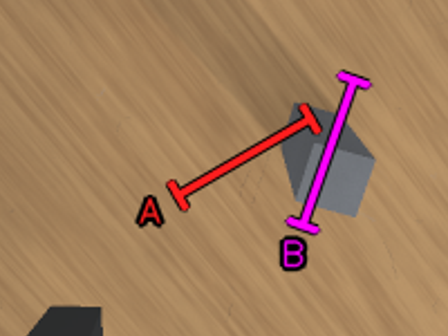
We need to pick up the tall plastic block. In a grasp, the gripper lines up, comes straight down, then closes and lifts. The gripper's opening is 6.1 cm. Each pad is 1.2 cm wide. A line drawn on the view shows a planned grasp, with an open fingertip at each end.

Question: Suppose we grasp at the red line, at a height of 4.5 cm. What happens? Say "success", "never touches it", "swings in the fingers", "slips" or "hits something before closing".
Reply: hits something before closing
